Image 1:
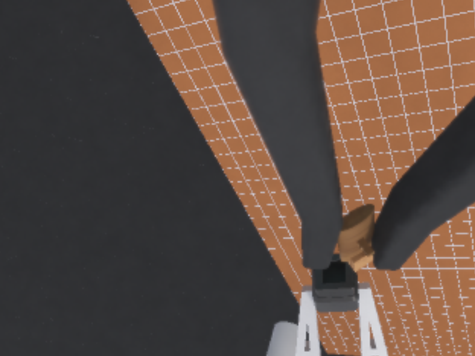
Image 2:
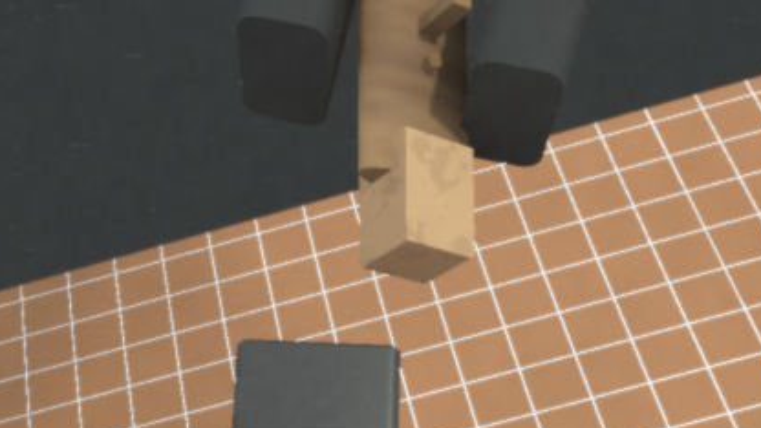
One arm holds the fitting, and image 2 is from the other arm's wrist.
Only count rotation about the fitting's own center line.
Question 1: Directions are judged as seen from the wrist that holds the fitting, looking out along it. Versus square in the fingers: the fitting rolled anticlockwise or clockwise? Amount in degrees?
32° anticlockwise

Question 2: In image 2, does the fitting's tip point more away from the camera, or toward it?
Toward

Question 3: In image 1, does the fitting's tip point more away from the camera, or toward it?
Away

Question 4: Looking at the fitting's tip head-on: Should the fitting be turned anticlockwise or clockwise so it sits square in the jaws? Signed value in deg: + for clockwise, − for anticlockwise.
-32
